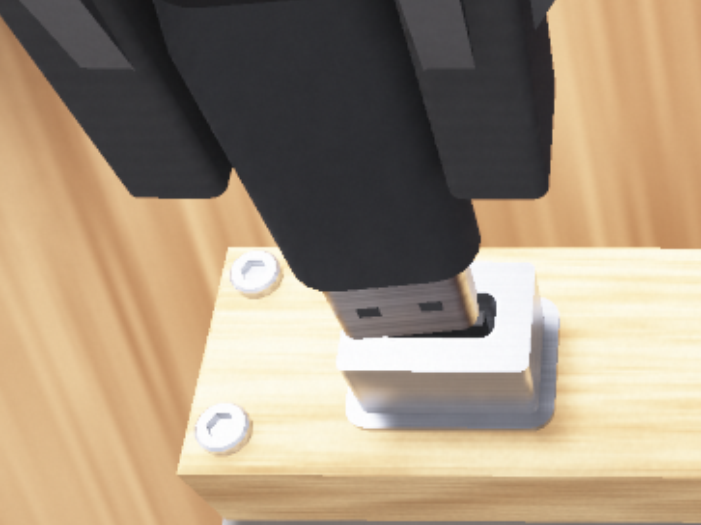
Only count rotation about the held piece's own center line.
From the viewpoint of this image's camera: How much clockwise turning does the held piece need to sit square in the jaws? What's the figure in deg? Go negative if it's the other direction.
7
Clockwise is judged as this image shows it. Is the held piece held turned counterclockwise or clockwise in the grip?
counterclockwise
